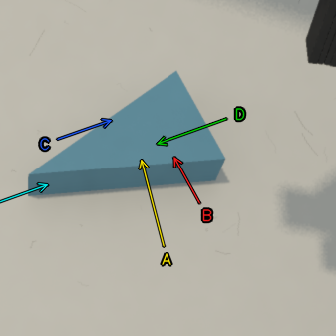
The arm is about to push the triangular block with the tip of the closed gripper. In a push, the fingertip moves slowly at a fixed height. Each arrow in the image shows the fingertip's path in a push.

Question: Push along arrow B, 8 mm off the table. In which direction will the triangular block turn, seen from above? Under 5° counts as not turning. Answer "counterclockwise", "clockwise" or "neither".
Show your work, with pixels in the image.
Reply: The push goes from (199, 203) to (174, 157).
In the image, it goes mostly up.
The center of mass is at (141, 145). Projected to the push's height, it's at (140, 150).
The push's line passes right of the center of mass.
Pushing up, right of the center of mass, turns it counterclockwise.
Answer: counterclockwise
